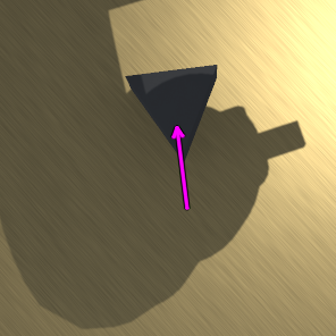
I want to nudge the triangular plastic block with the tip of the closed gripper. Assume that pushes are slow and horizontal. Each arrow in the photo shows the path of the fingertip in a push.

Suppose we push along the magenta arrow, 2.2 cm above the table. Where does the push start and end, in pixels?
From [187, 208] to [177, 127]

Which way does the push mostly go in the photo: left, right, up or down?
up

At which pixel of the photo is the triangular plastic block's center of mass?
[176, 104]

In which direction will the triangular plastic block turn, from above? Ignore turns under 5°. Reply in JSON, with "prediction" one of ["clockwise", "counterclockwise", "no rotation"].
{"prediction": "no rotation"}
